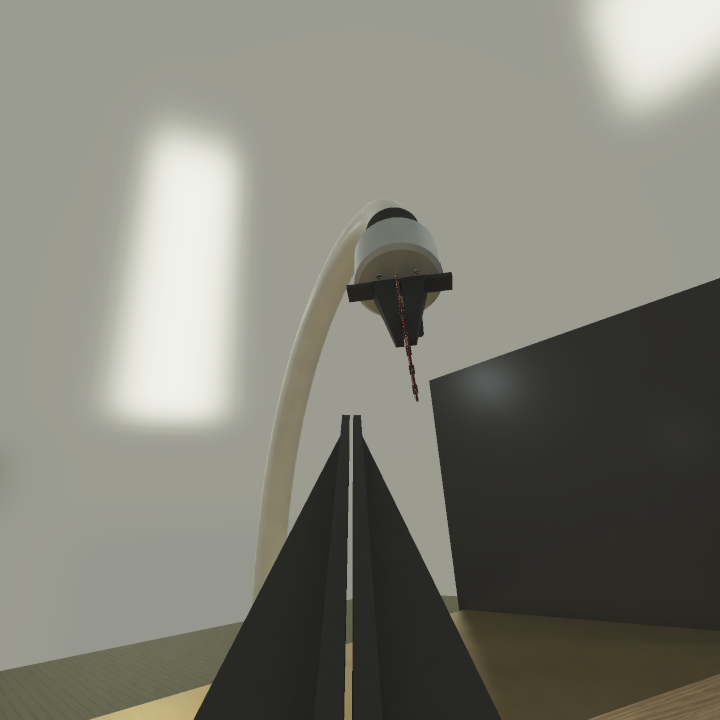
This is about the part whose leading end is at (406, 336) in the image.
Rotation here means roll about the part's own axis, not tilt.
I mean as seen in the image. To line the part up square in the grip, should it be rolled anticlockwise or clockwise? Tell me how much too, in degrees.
Clockwise, 3°
